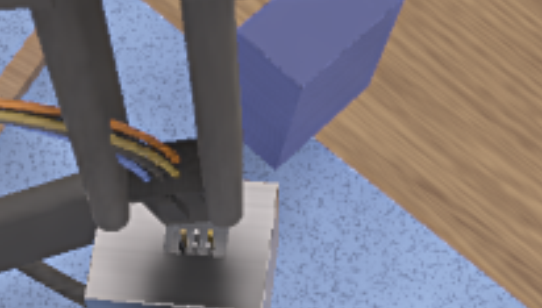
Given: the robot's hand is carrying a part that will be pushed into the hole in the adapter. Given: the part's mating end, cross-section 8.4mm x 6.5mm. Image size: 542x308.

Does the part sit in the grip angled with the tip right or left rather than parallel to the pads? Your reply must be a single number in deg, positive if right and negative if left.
9

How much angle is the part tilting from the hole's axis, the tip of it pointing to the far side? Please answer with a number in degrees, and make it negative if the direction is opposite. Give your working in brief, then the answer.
Tip at [191, 201]
10 mm back along its center line: [173, 180]
If it were straight, that would be at [185, 161]
The difference has a component of 15.0 px to the near side
At about 6.53 px/mm, that's 15.0 / 6.53 = 2.3 mm
Its back end leans asin(2.3 / 10) = 13° that way, so its tip points to the far side
Answer: 13

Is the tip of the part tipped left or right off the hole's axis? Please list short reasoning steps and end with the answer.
Tip at [191, 201]
10 mm back along its center line: [173, 180]
If it were straight, that would be at [185, 161]
The difference has a component of 14.3 px left
At about 7.53 px/mm, that's 14.3 / 7.53 = 1.9 mm
Its back end leans asin(1.9 / 10) = 11° that way, so its tip points right
Answer: Right

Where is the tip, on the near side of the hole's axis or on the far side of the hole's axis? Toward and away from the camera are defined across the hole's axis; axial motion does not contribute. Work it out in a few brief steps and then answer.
Tip at [191, 201], hole at [196, 232]
Gap along the axis ≈ 5.4 mm
Pushed straight in, it lands at [194, 220]
Its miss has a component of 12.1 px to the far side
Scale that way ≈ 6.08 px/mm
Offset = 12.1 / 6.08 = 2.0 mm
Answer: Far side
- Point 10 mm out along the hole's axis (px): [191, 195]
